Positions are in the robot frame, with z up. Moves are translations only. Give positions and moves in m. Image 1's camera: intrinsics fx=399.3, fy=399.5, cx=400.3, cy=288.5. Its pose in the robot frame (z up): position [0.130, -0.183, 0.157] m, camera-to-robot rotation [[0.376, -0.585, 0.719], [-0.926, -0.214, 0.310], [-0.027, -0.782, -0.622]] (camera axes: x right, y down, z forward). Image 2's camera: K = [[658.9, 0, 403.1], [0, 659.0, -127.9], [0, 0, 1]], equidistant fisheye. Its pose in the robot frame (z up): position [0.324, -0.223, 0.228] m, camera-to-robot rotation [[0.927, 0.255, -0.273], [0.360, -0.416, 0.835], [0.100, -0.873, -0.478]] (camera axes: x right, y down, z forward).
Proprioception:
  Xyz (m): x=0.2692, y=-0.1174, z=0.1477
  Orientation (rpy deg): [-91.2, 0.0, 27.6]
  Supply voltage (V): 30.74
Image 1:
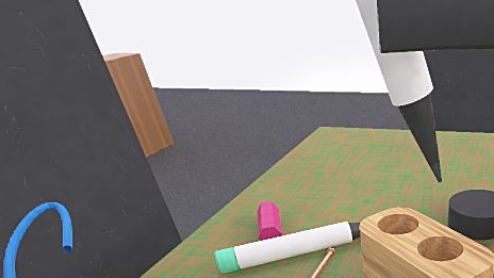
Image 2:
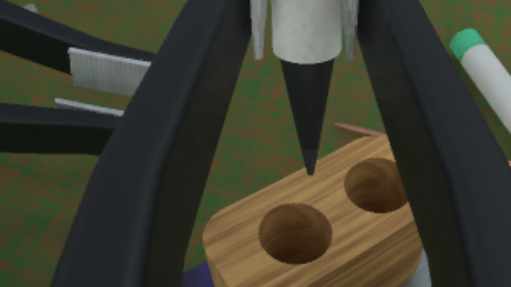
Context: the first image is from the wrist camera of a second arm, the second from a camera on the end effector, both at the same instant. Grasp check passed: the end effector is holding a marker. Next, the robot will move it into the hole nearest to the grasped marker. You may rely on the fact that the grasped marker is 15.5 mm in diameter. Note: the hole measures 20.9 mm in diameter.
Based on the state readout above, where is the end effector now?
x=0.2692, y=-0.1174, z=0.1477
